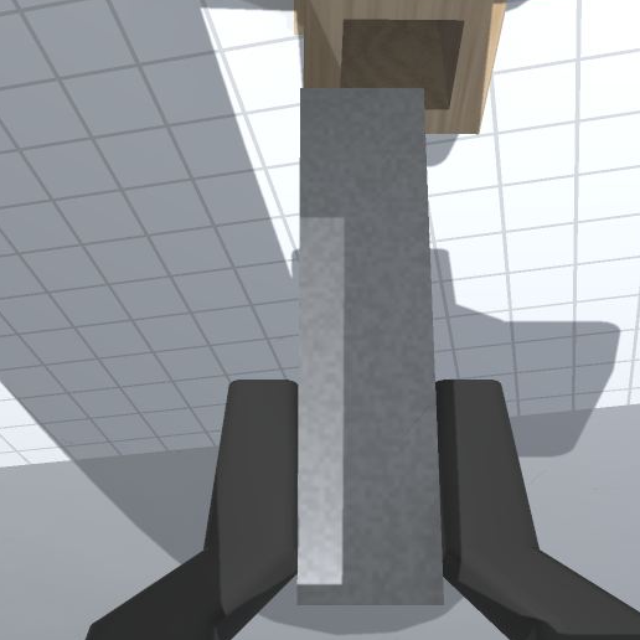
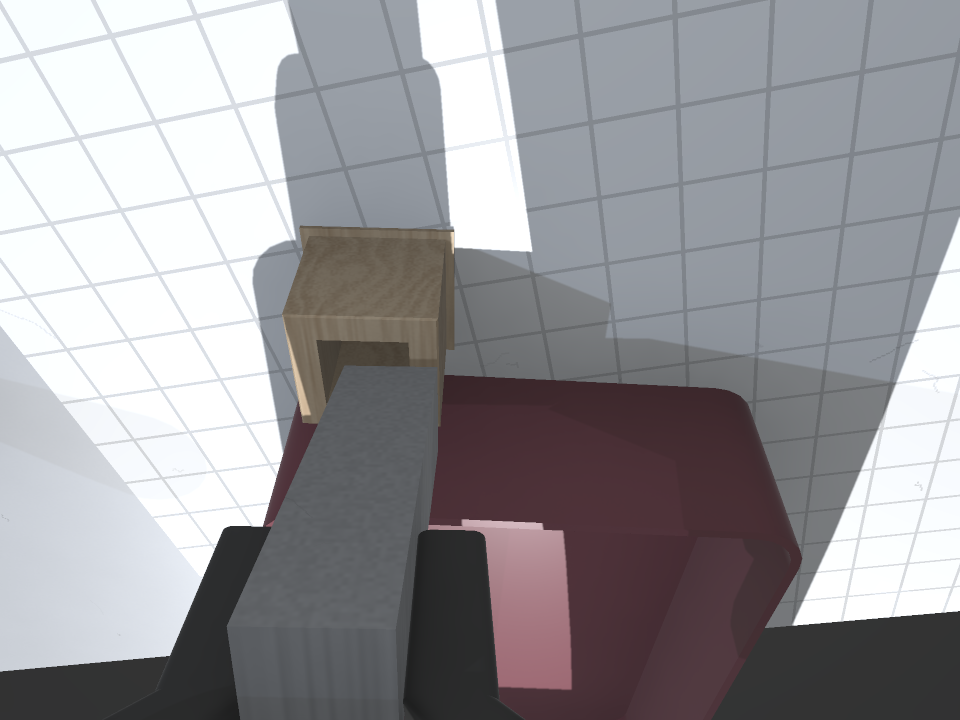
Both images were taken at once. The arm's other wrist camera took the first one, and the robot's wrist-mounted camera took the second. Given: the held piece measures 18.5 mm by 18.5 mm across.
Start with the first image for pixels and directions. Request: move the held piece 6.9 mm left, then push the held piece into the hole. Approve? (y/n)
No. That move goes the wrong way. Swing the held piece's rear end 19° towards the camera, pivoting on its leading end. Move the held piece 6.9 mm right. Then guide it straight in.
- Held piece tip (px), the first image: [359, 116]
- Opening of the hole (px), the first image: [398, 66]
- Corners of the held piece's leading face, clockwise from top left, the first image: [300, 87], [423, 87], [411, 142], [301, 142]
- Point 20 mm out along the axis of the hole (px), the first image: [406, 154]
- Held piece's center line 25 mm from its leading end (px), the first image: [361, 266]
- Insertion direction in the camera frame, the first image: [0.00, -0.80, 0.60]
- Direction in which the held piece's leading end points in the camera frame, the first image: [0.00, -0.95, 0.31]
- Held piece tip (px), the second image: [392, 408]
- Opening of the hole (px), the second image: [365, 375]
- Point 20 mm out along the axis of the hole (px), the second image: [352, 444]
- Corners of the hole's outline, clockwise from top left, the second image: [316, 340], [408, 342], [412, 407], [326, 405]
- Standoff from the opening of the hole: 10.8 mm
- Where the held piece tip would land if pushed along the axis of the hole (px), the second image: [397, 372]
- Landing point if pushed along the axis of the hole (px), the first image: [357, 71]
